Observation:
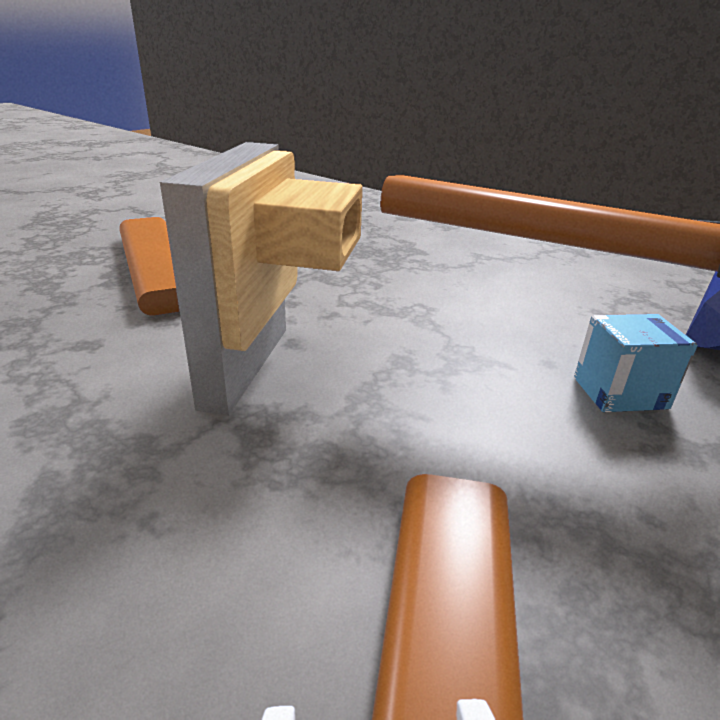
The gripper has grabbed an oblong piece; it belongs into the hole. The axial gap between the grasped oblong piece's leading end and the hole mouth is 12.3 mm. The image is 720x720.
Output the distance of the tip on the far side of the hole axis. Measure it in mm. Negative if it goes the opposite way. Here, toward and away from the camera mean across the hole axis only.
13.5
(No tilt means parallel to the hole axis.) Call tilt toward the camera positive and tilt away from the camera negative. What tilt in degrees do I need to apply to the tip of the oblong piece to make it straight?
+9°
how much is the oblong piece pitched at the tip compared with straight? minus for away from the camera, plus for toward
-9°
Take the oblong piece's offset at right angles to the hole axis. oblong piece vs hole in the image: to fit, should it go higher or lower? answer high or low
low
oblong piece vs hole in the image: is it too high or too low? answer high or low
high
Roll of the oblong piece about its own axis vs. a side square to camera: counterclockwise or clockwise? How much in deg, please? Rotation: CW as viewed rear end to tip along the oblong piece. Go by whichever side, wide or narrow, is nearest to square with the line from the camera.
5° counterclockwise
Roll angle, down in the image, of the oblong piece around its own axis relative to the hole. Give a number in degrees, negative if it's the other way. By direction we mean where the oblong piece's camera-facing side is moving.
-10
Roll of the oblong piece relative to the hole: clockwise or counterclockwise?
Clockwise
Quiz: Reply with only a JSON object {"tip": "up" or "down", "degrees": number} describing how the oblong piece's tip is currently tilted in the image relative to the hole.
{"tip": "up", "degrees": 4}
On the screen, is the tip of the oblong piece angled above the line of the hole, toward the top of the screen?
Yes
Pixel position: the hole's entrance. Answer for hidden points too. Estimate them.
(351, 226)
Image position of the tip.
(392, 193)
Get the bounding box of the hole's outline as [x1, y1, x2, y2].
[342, 201, 360, 252]
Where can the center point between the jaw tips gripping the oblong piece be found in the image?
(704, 247)
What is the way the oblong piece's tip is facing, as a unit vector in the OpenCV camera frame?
[-0.93, -0.24, 0.27]
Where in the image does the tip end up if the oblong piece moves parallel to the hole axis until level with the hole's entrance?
(361, 191)
